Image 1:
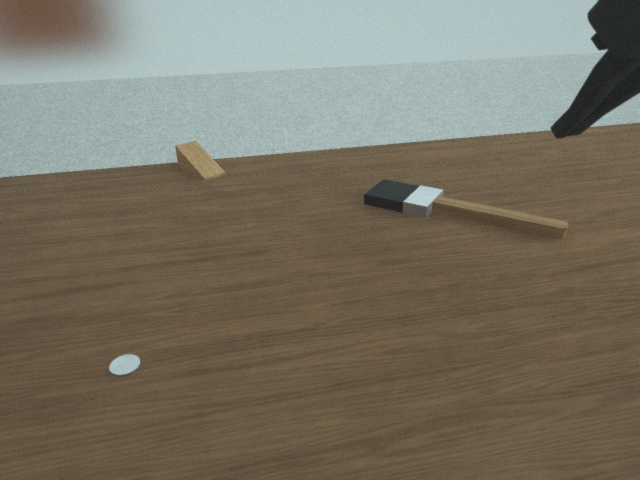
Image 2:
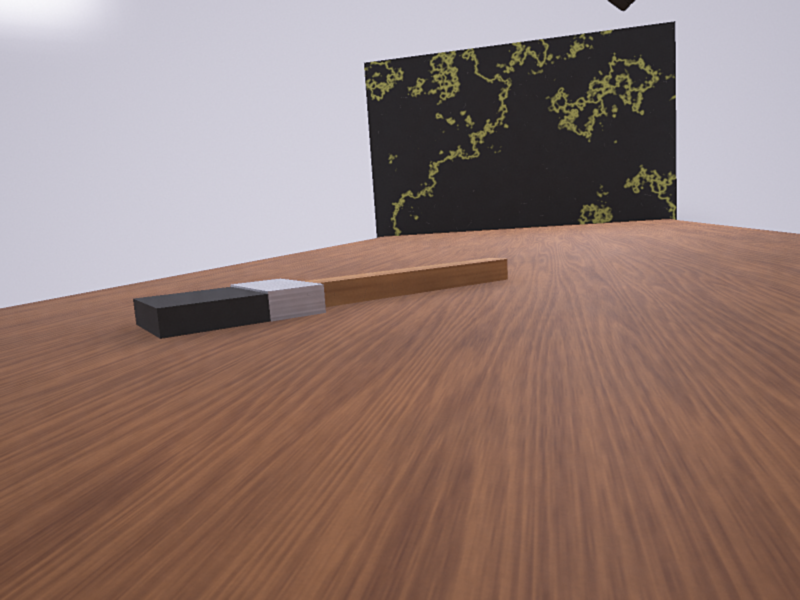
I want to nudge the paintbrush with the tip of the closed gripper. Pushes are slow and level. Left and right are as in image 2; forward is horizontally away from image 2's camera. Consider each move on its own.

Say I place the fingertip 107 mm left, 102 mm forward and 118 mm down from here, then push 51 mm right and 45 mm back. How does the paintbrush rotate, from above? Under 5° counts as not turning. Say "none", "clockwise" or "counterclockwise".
clockwise

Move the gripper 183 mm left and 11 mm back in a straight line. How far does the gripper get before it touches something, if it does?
All the way

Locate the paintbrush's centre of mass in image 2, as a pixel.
(312, 293)
